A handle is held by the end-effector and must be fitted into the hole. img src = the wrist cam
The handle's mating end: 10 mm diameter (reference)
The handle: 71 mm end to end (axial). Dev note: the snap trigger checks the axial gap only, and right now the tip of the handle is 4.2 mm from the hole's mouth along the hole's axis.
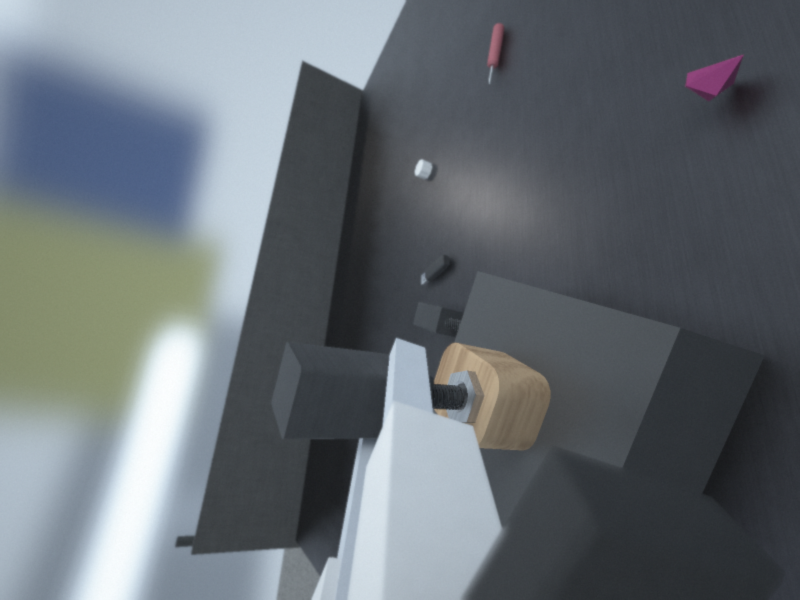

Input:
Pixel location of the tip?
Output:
(457, 397)
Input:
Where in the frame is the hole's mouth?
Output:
(458, 396)
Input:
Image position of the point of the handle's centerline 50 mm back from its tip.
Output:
(345, 391)
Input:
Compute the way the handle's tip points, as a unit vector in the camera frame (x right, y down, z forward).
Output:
[0.84, 0.17, 0.51]
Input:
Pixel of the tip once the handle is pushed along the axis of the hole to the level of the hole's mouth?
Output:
(465, 398)
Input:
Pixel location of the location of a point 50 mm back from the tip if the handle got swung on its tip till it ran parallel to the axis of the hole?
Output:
(341, 383)
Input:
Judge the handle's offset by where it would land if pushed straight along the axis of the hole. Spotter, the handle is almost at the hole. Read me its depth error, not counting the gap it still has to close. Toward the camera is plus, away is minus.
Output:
+5.5 mm
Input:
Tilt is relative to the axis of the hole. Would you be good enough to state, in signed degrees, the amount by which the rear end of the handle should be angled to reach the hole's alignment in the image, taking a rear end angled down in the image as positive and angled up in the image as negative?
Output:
-3°
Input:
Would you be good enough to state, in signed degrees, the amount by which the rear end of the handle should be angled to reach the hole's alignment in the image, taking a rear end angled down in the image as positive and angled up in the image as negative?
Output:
-3°
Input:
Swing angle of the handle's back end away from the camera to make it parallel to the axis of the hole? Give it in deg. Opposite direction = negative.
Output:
6
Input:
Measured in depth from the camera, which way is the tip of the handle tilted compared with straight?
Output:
Away from the camera
